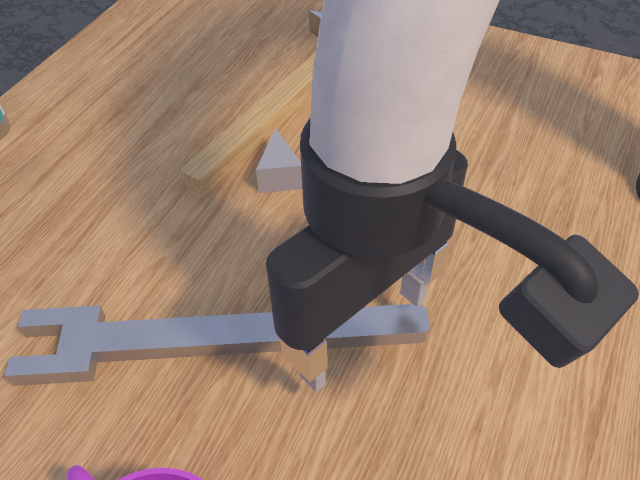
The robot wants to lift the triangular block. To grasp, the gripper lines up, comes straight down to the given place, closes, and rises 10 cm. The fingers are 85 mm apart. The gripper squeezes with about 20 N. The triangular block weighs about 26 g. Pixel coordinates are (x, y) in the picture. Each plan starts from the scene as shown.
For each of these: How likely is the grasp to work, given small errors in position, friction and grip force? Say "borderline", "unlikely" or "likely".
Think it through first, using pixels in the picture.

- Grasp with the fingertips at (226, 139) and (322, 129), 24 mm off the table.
Way in: clear.
The fingers overlap it by 4 mm from their tips.
Width at the pads: 8 mm
Once gripped, the pads press on it about 20° from head-on.
Weight: about 26 g
Center of mass: (279, 165), 28 mm horizontally from the middle of where it's gripped
The pads can hold that.
Answer: likely

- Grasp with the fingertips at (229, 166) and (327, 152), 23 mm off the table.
Way in: clear.
The fingers overlap it by 5 mm from their tips.
Width at the pads: 32 mm
Once gripped, the pads press on it about 20° from head-on.
Weight: about 26 g
Center of mass: (279, 165), 2 mm horizontally from the middle of where it's gripped
The pads can hold that.
Answer: likely

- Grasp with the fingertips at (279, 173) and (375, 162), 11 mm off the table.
Way in: a finger hits the triangular block at (276, 153).
Answer: unlikely

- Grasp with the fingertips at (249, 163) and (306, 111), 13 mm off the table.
Way in: clear.
The fingers overlap it by 15 mm from their tips.
They meet a corner or a slope.
That's too steep for friction to hold.
Answer: unlikely
